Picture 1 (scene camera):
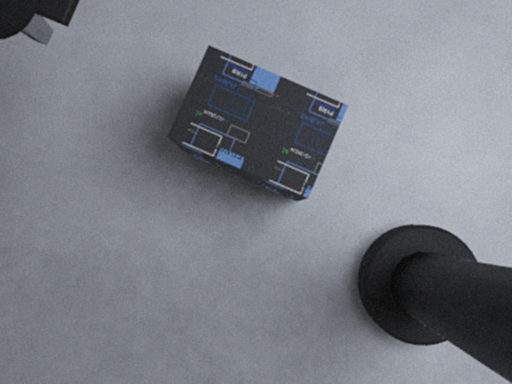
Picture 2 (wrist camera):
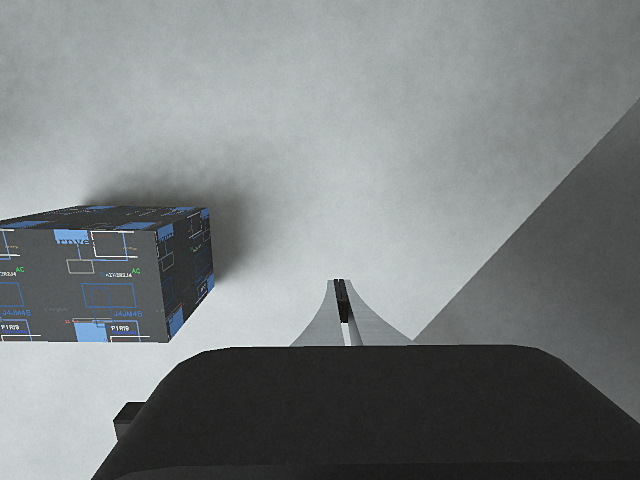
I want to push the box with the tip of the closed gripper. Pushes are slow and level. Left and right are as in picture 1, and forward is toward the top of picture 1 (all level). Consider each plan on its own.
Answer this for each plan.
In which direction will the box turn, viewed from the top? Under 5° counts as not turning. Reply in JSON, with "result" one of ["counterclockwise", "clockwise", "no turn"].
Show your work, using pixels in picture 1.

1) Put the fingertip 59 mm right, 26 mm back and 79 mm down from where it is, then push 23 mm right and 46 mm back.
Center of mass: [257, 132]
Path: [164, 107] to [193, 166]
Looking along the push, its line passes 54 mm right of the center of mass.
Pushing on the right turns it counterclockwise.
Answer: {"result": "counterclockwise"}

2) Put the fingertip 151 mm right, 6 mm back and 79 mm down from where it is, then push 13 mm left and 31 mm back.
Center of mass: [257, 132]
Path: [282, 82] to [265, 121]
The line of the push goes through the center of mass.
That leaves almost no lever to turn it.
Answer: {"result": "no turn"}

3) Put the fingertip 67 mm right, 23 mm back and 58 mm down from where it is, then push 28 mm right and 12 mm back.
Center of mass: [257, 132]
Path: [169, 96] to [208, 112]
Looking along the push, its line passes 1 mm left of the center of mass.
That leaves almost no lever to turn it.
Answer: {"result": "no turn"}

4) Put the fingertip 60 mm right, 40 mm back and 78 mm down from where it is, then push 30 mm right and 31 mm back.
Center of mass: [257, 132]
Path: [165, 124] to [203, 164]
Looking along the push, its line passes 44 mm right of the center of mass.
Pushing on the right turns it counterclockwise.
Answer: {"result": "counterclockwise"}

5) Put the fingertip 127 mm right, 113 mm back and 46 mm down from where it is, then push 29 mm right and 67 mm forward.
Center of mass: [257, 132]
Path: [251, 219] to [292, 124]
Looking along the push, its line passes 21 mm right of the center of mass.
Pushing on the right turns it counterclockwise.
Answer: {"result": "counterclockwise"}
